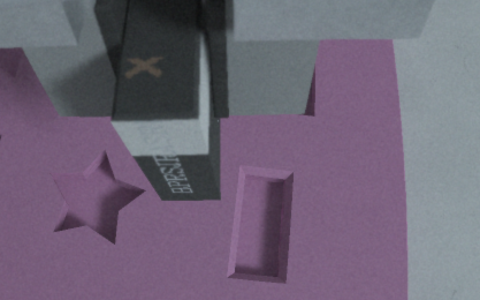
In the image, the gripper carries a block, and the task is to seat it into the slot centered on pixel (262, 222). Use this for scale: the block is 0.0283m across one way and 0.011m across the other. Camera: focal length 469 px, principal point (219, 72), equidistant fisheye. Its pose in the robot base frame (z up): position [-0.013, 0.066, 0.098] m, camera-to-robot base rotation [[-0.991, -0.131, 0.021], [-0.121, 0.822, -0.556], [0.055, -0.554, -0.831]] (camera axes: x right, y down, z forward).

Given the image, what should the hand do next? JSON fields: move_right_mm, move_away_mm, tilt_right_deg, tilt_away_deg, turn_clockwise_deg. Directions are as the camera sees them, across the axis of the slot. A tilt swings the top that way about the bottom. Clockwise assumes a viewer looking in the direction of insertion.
{"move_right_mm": 20.5, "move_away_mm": -2.0, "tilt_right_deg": 7, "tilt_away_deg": 3, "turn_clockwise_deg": 7}
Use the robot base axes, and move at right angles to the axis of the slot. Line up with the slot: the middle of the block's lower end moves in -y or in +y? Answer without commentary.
+y
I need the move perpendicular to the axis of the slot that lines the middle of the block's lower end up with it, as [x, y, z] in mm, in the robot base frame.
[-20.1, 4.2, 0.0]
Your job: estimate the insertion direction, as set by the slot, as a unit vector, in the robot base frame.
[0.00, 0.00, -1.00]
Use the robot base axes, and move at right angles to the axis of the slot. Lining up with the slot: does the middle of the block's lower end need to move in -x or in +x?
-x
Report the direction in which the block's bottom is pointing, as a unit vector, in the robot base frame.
[-0.13, -0.05, -0.99]
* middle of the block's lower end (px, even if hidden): (193, 133)
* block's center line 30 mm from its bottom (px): (167, 46)
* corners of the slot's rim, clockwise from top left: (246, 172), (286, 176), (279, 275), (235, 271)
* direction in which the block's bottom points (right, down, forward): [0.08, 0.53, 0.85]
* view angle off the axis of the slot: 17°
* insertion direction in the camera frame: [-0.06, 0.55, 0.83]
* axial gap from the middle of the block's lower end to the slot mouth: 4.20 cm
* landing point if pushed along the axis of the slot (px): (192, 199)
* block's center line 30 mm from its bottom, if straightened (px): (194, 41)
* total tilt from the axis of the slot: 8°
